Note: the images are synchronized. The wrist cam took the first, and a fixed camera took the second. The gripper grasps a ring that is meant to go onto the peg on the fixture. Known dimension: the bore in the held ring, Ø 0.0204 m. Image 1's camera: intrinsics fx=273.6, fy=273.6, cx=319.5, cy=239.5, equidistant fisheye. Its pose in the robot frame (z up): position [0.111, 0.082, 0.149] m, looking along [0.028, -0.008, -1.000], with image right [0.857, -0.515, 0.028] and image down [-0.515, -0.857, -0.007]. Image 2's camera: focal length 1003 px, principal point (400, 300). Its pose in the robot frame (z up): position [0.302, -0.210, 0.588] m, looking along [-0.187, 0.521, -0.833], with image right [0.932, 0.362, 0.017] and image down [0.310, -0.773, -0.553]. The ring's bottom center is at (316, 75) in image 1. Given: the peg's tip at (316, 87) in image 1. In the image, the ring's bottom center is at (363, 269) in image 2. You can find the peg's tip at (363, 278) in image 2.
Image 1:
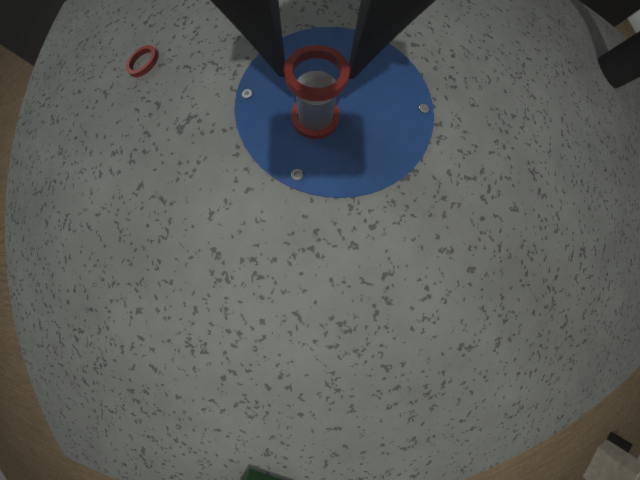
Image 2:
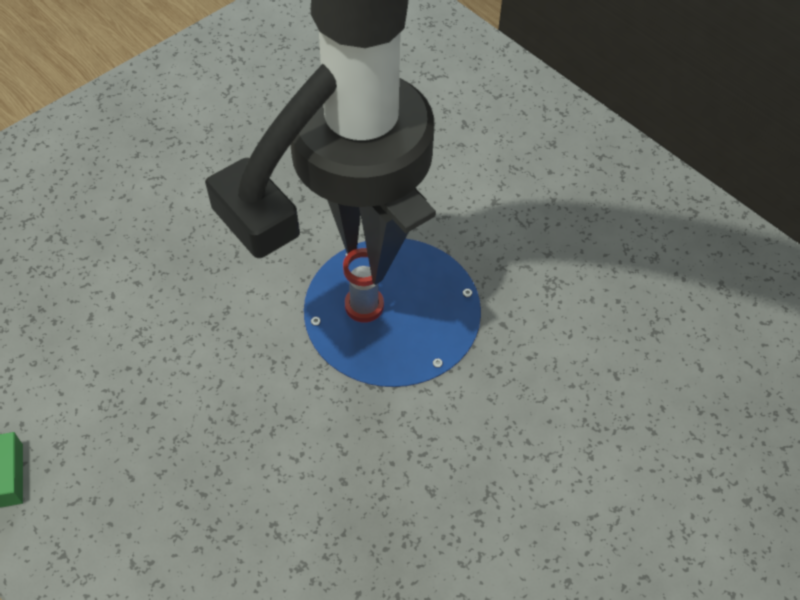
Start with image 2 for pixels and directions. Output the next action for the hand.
It's lined up and straight, so guide it straight on.
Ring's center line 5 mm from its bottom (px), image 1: (316, 69)
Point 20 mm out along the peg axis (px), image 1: (317, 61)
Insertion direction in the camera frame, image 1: [-0.03, 0.01, 1.00]
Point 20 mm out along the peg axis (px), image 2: (363, 260)
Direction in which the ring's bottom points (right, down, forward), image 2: [-0.02, 0.55, 0.83]
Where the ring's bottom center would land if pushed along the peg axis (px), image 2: (363, 277)
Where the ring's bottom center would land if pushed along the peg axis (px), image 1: (316, 87)

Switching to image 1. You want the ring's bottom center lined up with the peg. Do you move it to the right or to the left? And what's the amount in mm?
0.0 mm
